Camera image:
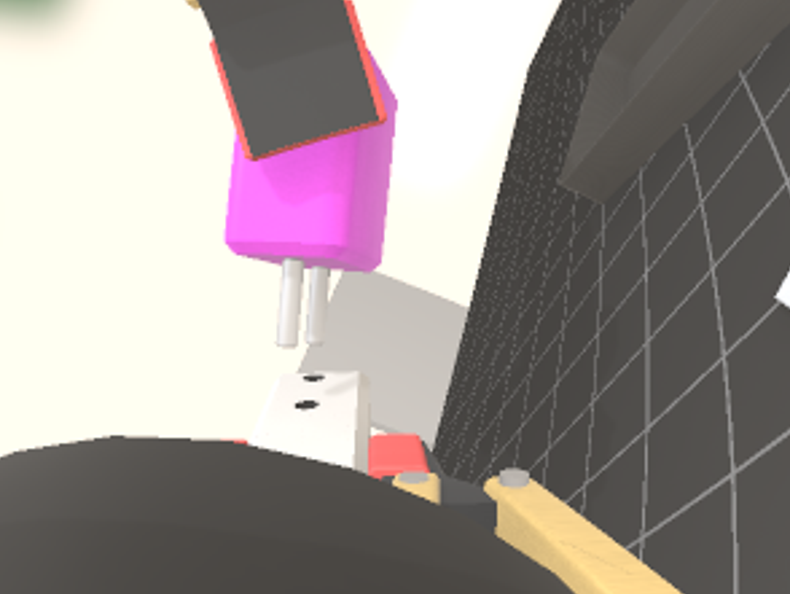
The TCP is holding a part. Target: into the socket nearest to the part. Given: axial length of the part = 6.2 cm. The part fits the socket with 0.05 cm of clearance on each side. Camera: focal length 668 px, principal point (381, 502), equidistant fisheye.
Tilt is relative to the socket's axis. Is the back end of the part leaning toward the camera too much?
No
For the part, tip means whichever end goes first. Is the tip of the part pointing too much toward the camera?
Yes
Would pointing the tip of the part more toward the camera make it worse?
Yes
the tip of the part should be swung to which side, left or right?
right
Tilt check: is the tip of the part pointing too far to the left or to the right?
left
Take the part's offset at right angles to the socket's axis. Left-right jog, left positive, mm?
-1.4 mm
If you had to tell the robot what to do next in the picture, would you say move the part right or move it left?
I'd say move it right.
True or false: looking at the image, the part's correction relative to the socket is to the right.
True
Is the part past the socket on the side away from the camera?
No
